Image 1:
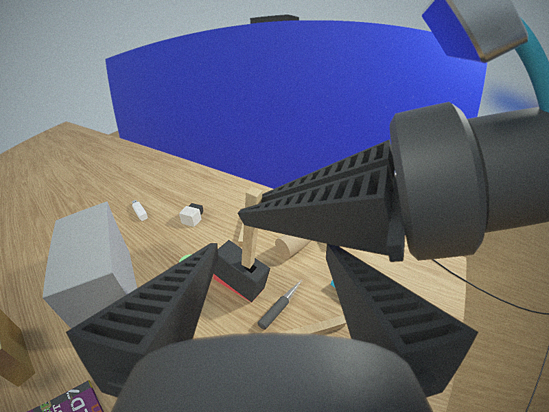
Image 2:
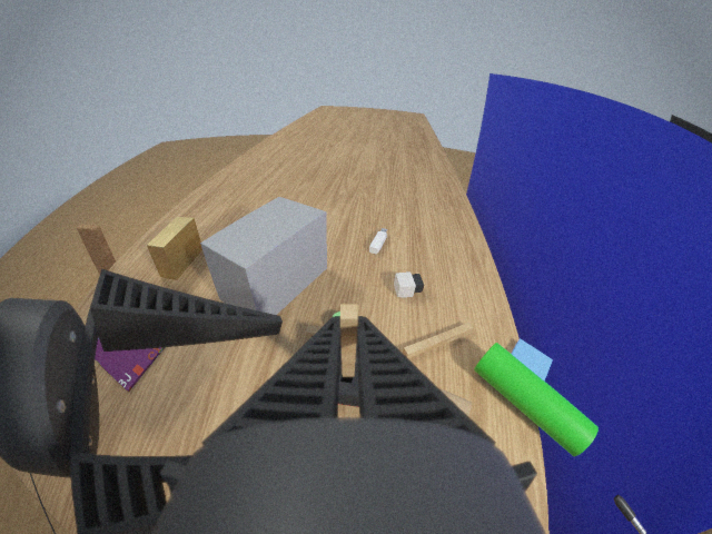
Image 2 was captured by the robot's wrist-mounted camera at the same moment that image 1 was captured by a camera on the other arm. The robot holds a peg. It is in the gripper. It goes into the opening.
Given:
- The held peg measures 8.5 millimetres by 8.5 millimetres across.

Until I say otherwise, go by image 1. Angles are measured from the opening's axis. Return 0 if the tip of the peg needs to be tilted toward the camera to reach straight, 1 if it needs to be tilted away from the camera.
1
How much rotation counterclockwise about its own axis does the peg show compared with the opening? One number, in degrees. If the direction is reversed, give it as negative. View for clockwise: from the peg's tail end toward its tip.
9
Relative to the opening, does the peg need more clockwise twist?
Yes.
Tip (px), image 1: (247, 263)
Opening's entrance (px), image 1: (250, 267)
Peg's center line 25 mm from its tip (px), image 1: (249, 245)
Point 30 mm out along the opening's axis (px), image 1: (254, 247)
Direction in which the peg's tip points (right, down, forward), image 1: [-0.12, 0.77, 0.63]
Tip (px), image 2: (348, 371)
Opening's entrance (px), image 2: (346, 376)
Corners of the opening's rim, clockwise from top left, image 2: (342, 370), (353, 372), (351, 383), (340, 381)
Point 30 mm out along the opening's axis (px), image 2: (346, 363)
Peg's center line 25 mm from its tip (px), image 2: (348, 357)
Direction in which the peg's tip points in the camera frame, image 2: [-0.01, 0.66, 0.75]
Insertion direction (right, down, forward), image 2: [0.00, 0.62, 0.78]
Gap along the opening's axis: 2.7 mm
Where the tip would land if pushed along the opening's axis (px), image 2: (348, 372)
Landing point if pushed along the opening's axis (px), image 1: (247, 265)
